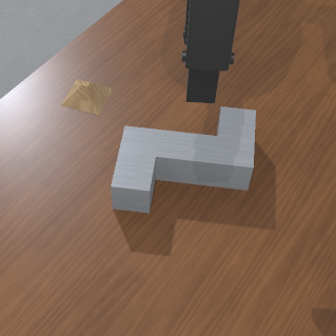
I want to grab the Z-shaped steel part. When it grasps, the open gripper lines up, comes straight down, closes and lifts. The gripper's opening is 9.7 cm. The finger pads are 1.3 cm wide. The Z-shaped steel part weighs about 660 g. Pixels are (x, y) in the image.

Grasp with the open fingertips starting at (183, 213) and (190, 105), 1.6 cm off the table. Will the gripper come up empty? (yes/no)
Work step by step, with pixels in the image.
Way in: clear.
The fingers overlap it by 0.8 cm from their tips.
Width at the pads: 2.5 cm
Once gripped, the pads press on it head-on.
Weight: about 660 g
Center of mass: (186, 158), 0.0 cm horizontally from the middle of where it's gripped
The pads can hold that.
Answer: no
